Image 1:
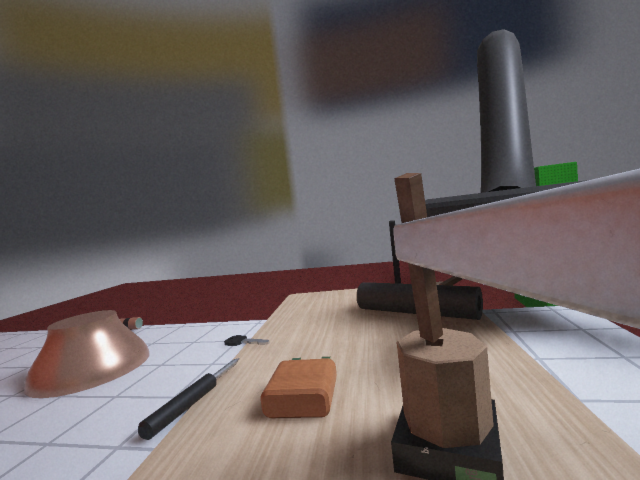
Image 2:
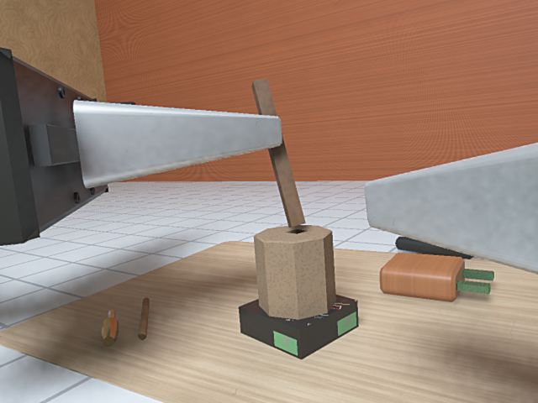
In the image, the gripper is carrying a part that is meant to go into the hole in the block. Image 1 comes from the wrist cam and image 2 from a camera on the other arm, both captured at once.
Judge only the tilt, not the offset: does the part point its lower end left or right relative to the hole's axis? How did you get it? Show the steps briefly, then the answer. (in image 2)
Lower end at (297, 225)
50 mm back along its center line: (271, 128)
If it were straight, that would be at (290, 122)
The difference has a component of 19.9 px left
At about 2.06 px/mm, that's 19.9 / 2.06 = 9.7 mm
Its tail end leans asin(9.7 / 50) = 11° that way, so its lower end points right
Answer: right

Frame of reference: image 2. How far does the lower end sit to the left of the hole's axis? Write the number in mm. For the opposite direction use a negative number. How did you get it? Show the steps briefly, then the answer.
Lower end at (297, 225), hole at (296, 231)
Gap along the axis ≈ 2.8 mm
Pushed straight in, it lands at (297, 231)
Its miss has a component of 0.8 px right
Scale that way ≈ 2.05 px/mm
Offset = 0.8 / 2.05 = 0.4 mm
Answer: -0.4

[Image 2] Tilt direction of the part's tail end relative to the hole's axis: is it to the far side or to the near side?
far side

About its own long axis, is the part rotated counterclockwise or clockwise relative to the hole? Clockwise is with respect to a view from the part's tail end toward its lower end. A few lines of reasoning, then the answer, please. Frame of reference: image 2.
Across its lower end, its midline runs from (290, 227) to (304, 223)
Matched to the hole, that would run from (292, 227) to (302, 224)
So it's rolled about 31° clockwise
Answer: clockwise

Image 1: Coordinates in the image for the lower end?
(431, 336)

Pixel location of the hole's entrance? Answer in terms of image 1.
(433, 342)

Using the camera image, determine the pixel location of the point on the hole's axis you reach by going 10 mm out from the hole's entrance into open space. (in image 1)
(431, 320)

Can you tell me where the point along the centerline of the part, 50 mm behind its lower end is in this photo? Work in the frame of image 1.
(416, 234)

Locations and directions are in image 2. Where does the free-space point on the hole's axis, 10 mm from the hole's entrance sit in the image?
(295, 211)

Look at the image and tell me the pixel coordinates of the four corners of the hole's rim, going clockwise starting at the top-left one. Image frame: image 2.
(285, 232), (296, 229), (308, 230), (297, 234)

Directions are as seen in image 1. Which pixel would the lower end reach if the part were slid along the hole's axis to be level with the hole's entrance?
(432, 342)
